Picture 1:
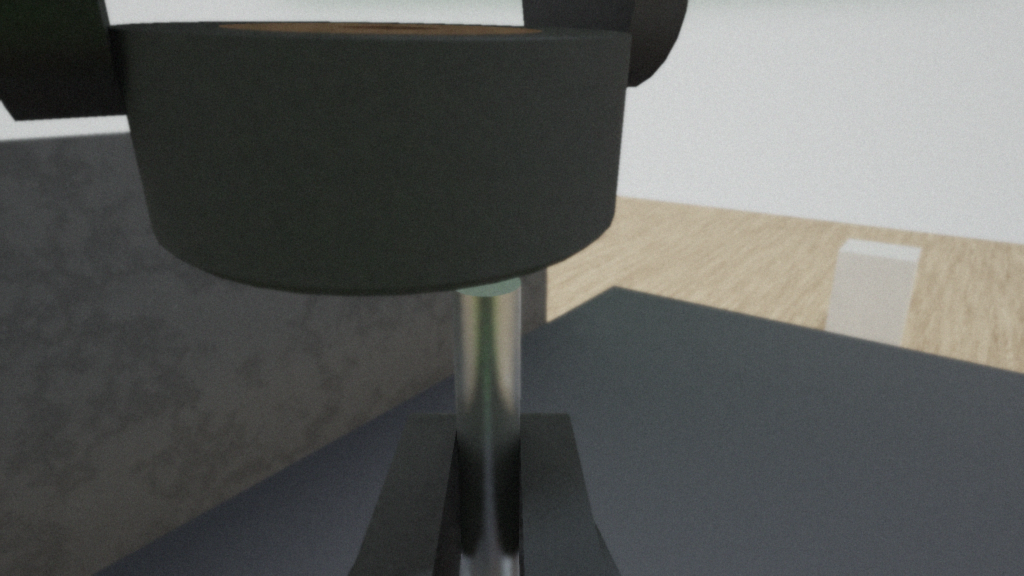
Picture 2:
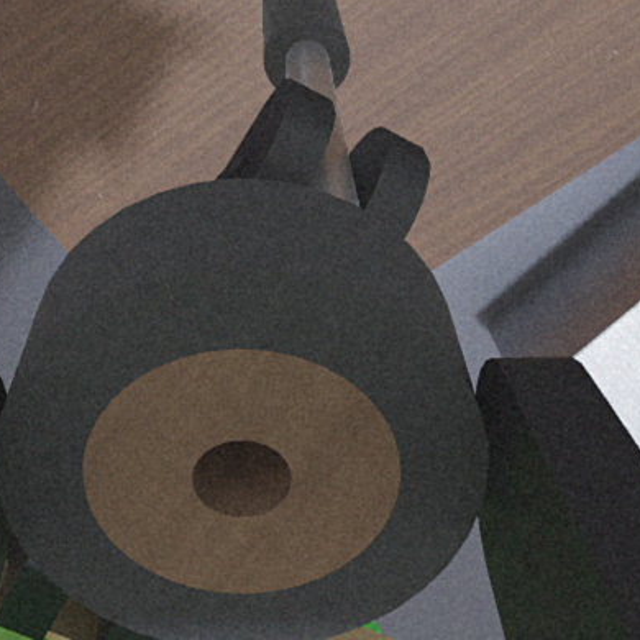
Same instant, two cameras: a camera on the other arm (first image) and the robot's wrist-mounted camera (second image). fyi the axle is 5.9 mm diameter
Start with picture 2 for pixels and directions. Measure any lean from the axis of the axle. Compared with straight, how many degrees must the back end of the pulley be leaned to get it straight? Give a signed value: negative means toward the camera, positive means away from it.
-2°
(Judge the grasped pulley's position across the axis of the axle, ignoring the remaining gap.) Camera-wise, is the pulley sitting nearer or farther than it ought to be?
farther
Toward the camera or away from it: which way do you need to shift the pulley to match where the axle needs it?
Toward
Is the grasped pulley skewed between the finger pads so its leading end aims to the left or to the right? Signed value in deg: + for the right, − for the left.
0
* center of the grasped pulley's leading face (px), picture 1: [398, 209]
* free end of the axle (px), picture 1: [486, 282]
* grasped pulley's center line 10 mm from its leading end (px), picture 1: [389, 63]
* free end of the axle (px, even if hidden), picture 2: [339, 293]
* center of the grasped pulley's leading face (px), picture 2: [244, 361]
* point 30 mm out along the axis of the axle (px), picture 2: [381, 588]
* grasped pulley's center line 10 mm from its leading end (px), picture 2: [242, 455]
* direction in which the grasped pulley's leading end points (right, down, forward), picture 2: [-0.01, -0.43, 0.90]
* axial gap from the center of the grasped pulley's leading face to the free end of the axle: 7.7 mm
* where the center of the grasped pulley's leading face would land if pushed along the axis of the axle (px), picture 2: [245, 305]
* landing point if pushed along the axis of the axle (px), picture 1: [404, 305]
